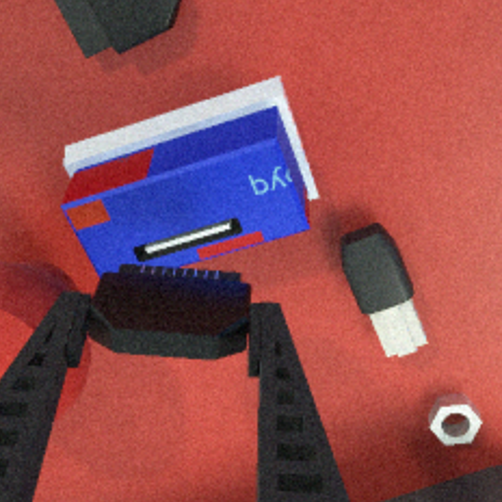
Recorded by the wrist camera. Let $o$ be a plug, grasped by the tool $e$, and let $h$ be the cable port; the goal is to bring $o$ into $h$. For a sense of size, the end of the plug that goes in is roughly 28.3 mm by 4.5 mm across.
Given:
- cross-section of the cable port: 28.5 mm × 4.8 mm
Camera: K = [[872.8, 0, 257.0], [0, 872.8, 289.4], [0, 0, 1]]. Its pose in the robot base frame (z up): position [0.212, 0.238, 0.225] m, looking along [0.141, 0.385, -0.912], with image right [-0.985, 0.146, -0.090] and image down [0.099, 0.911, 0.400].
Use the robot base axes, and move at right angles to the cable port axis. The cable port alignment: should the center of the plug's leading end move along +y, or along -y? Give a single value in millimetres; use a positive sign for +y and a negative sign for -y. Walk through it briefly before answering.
Move right ≈ 0.1 mm, along [-0.94, 0.33, -0.10]
Move to the far side ≈ 1.7 mm, along [0.35, 0.92, -0.17]
y: 0.1 × 0.33 + 1.7 × 0.92 = 1.6 mm
Final answer: 1.6

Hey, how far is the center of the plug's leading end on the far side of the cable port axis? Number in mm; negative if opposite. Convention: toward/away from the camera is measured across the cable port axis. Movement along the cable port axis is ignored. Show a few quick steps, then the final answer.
Leading end at [180, 275], cable port at [187, 240]
Gap along the axis ≈ 18.6 mm
Pushed straight in, it lands at [187, 234]
Its miss has a component of 5.6 px to the near side
Scale that way ≈ 3.4 px/mm
Offset = 5.6 / 3.4 = 1.6 mm
Final answer: -1.6

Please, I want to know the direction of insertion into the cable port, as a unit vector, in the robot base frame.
[0.04, -0.20, -0.98]

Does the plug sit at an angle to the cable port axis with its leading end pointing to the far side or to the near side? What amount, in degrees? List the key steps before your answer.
Leading end at [180, 275]
20 mm back along its center line: [169, 321]
If it were straight, that would be at [171, 327]
The difference has a component of 5.5 px to the near side
At about 3.73 px/mm, that's 5.5 / 3.73 = 1.5 mm
Its rear end leans asin(1.5 / 20) = 4° that way, so its leading end points to the far side
Final answer: far side, 4°

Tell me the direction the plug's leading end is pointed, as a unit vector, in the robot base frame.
[0.03, -0.12, -0.99]

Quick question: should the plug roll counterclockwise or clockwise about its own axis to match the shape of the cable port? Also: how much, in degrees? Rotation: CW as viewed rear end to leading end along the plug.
counterclockwise, 23°

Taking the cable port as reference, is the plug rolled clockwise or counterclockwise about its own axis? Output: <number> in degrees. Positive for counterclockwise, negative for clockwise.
-23

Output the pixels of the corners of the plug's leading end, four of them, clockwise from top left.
[119, 262], [241, 271], [240, 288], [120, 279]

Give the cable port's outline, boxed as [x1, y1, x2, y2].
[131, 216, 243, 263]

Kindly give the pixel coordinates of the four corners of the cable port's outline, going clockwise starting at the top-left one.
[131, 248], [237, 216], [243, 232], [139, 263]

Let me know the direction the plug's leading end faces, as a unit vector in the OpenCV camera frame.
[0.04, -0.50, 0.86]

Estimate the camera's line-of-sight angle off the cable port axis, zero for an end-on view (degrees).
32°

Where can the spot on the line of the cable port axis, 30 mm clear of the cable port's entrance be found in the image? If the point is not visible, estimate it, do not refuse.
[175, 310]
